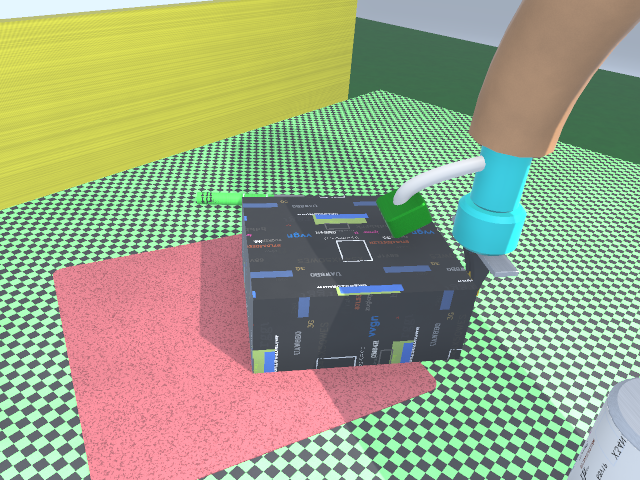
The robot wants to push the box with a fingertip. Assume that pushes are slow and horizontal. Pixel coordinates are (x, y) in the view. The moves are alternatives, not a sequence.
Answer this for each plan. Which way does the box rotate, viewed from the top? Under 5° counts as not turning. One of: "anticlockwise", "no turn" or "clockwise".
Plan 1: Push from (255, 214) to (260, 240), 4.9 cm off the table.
anticlockwise
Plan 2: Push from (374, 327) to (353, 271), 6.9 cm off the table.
no turn
